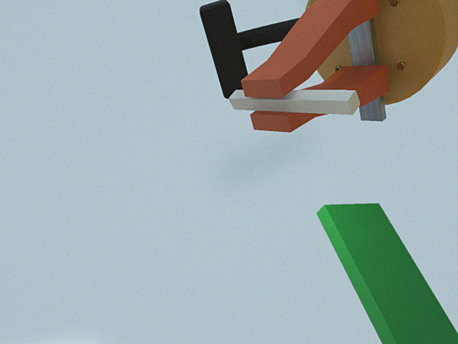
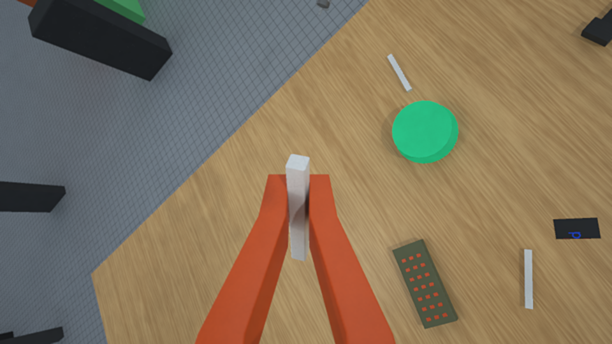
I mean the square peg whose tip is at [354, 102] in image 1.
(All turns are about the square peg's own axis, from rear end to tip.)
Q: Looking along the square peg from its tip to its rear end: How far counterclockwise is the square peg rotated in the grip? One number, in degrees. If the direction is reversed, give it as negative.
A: 15.7

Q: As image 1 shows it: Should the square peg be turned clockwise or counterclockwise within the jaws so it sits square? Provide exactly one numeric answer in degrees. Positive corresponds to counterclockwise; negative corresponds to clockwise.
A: -15.7

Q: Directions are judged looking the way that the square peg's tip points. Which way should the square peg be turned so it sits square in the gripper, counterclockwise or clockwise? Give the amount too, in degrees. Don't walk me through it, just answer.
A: 15.7° counterclockwise
